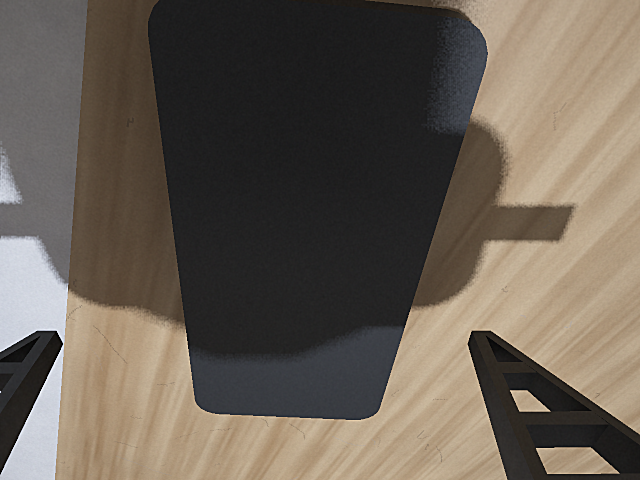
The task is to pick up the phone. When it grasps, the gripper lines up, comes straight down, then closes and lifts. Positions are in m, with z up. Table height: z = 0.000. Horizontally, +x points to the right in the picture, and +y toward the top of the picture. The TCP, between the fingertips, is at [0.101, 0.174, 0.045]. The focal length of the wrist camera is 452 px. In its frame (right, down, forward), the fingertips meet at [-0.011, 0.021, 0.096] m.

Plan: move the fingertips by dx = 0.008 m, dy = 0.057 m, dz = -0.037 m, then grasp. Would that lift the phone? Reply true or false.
false

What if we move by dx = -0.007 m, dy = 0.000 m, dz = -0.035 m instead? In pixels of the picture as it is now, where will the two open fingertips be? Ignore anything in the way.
[91, 236] and [409, 237]

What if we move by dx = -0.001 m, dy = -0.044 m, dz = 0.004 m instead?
[108, 458] and [435, 457]

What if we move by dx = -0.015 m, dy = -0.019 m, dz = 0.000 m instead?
[26, 391] and [392, 390]
